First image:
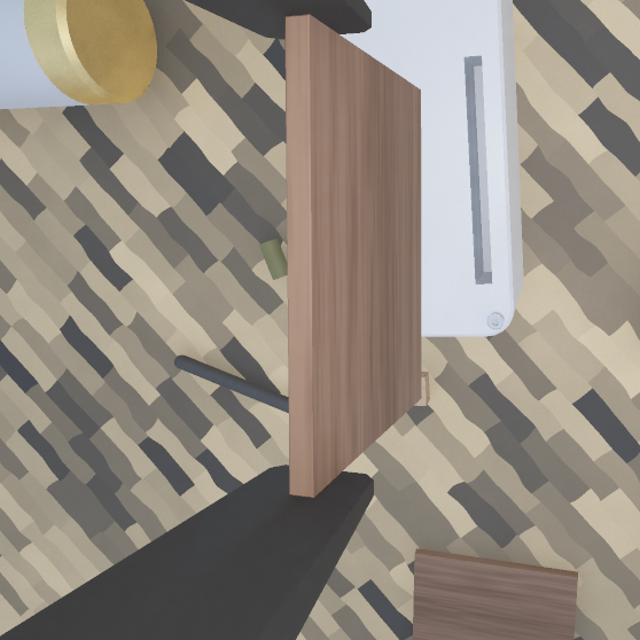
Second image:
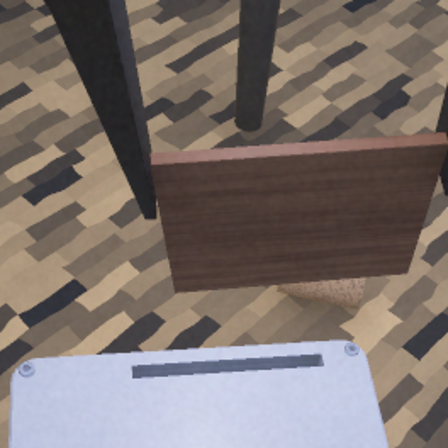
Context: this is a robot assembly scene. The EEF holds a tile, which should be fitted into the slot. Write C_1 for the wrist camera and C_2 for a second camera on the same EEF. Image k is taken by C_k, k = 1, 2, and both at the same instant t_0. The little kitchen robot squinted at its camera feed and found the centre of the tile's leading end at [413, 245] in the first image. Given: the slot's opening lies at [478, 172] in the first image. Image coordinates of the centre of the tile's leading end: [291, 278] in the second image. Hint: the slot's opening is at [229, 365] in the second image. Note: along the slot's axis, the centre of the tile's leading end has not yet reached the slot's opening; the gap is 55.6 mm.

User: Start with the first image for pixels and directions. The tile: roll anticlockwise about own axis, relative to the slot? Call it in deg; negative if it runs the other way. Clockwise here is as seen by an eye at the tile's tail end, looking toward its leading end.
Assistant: -2

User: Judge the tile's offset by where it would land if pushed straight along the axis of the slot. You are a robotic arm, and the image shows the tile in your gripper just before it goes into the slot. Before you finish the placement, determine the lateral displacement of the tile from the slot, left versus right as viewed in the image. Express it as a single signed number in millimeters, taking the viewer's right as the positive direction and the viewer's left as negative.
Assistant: -6 mm

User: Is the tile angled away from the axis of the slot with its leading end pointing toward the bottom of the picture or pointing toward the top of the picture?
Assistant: Down

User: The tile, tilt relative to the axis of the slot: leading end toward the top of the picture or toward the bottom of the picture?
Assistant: Down

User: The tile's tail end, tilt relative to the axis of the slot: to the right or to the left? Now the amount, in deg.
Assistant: Left, 4°

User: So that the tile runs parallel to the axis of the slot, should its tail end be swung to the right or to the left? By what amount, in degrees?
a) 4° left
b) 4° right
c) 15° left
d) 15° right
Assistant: b

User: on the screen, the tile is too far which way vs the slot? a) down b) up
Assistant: a

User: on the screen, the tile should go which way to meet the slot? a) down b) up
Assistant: b
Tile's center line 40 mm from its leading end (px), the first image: [330, 255]
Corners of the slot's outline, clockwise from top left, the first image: [463, 56], [481, 55], [492, 284], [475, 284]
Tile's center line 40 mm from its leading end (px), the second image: [298, 179]
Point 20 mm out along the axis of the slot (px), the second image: [233, 333]
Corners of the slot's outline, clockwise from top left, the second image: [131, 365], [321, 353], [324, 366], [132, 378]
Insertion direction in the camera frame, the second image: [-0.11, 0.48, 0.87]
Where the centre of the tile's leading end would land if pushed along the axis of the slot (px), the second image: [270, 380]
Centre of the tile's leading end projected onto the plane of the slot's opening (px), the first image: [457, 218]

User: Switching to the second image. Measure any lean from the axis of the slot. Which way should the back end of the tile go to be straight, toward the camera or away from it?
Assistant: Away from the camera, by 6°.

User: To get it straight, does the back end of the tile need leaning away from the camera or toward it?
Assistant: Away from the camera

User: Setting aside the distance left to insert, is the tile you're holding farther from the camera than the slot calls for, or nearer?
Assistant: Nearer
